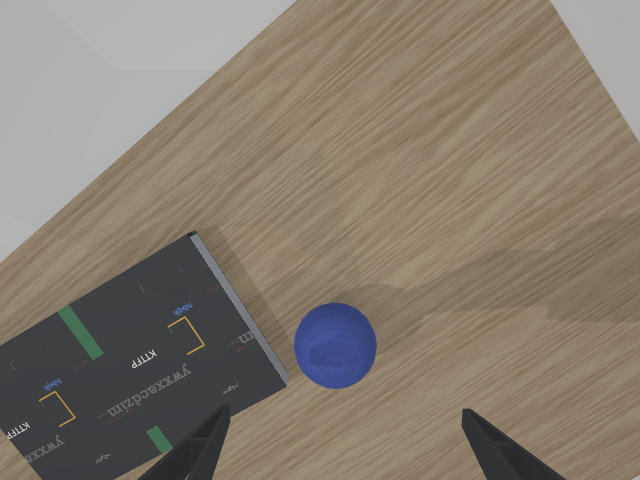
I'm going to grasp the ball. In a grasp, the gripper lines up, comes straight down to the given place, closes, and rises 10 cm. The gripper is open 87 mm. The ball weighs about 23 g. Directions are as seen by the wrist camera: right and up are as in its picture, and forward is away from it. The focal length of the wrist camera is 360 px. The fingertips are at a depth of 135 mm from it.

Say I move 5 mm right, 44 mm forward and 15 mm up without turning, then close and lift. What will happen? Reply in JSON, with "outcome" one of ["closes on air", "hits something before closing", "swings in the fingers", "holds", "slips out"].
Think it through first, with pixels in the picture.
Open fingertips: (261, 341) and (436, 343)
Their height above the table: 25 mm
Way in: clear.
The fingers overlap it by 17 mm from their tips.
Width at the pads: 40 mm
Once gripped, the pads press on it about 10° from head-on.
Weight: about 23 g
Center of mass: (335, 344), 3 mm horizontally from the middle of where it's gripped
The pads can hold that.
Answer: {"outcome": "holds"}

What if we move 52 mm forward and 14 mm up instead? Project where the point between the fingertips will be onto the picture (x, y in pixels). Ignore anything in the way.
(338, 339)

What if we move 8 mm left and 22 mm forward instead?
(323, 390)

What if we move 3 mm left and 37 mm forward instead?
(333, 377)

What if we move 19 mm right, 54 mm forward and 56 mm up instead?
(374, 258)
